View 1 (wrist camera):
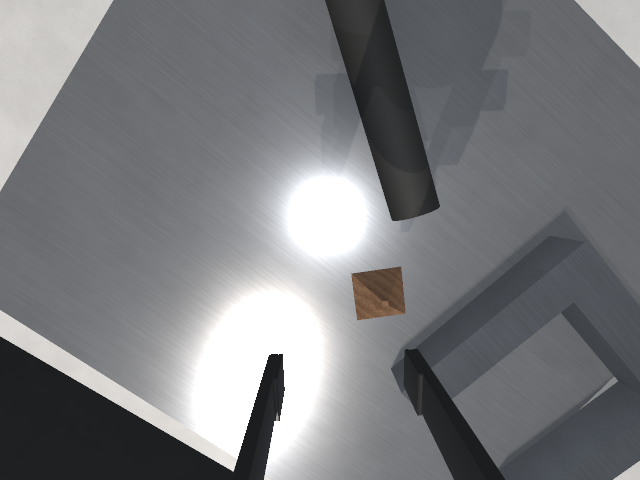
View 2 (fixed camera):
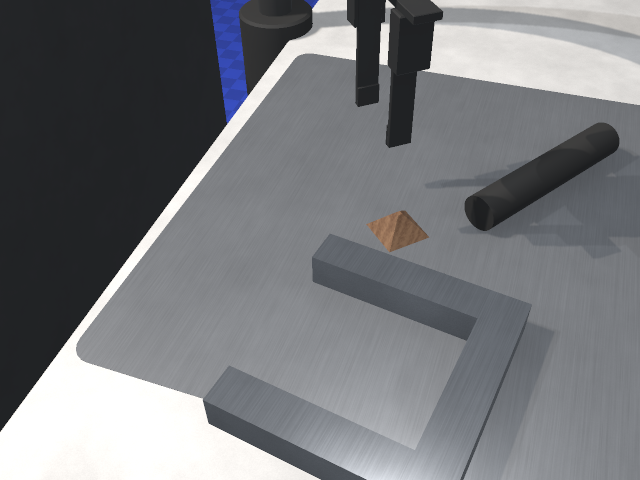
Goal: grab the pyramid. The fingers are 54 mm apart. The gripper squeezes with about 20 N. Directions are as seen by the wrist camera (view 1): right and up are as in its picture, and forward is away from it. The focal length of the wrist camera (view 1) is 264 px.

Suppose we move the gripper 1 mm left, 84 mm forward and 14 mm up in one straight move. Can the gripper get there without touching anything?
No.

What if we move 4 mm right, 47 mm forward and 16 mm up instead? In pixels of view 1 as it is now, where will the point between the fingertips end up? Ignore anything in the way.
(343, 307)

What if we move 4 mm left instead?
(334, 369)

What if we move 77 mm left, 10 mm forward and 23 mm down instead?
(184, 406)

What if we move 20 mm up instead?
(345, 326)
